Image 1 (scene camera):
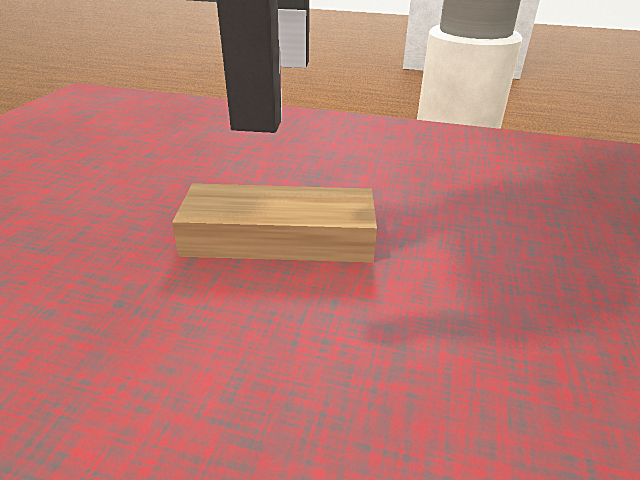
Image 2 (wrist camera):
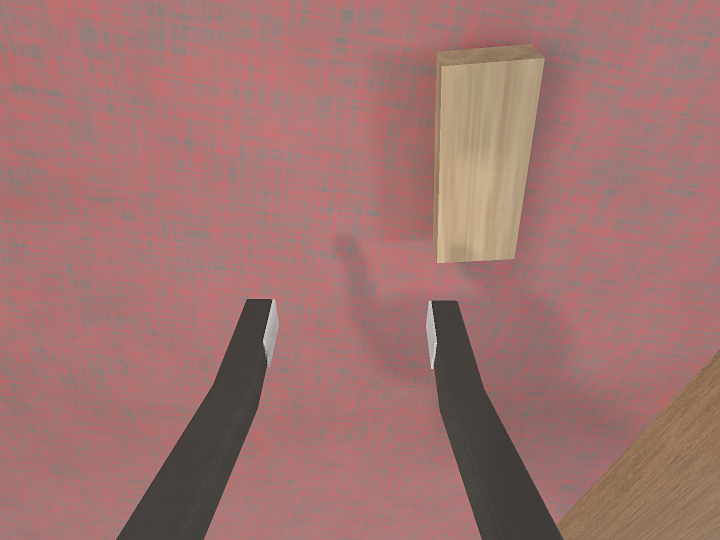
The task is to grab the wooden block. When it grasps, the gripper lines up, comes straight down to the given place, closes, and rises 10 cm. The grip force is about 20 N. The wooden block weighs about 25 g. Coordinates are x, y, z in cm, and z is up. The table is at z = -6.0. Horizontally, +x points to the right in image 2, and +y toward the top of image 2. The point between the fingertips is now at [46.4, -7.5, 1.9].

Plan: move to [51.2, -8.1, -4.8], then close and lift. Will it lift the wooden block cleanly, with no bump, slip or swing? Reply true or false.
true

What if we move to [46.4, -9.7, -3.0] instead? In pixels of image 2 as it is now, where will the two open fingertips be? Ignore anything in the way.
[302, 265] and [410, 266]

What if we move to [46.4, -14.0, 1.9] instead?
[296, 440] and [411, 442]
